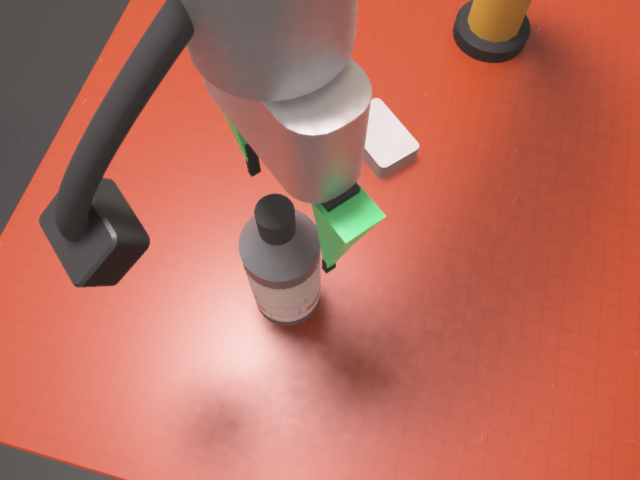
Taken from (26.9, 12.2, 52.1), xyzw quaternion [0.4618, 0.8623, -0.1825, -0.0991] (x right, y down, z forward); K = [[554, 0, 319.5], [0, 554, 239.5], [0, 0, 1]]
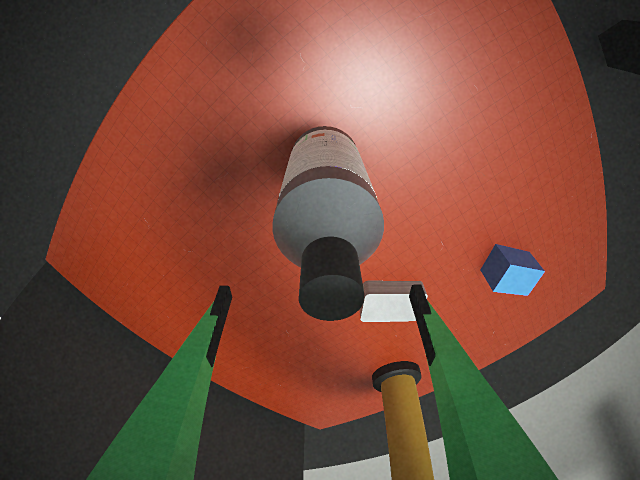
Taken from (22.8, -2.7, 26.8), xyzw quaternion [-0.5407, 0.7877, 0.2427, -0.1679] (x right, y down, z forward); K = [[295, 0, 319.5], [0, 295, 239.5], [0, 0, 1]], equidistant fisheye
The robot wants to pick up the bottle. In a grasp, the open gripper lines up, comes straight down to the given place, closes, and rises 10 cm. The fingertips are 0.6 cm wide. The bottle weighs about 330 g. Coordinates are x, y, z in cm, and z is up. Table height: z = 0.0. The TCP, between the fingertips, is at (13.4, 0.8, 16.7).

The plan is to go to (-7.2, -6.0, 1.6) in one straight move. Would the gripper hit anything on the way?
Yes.
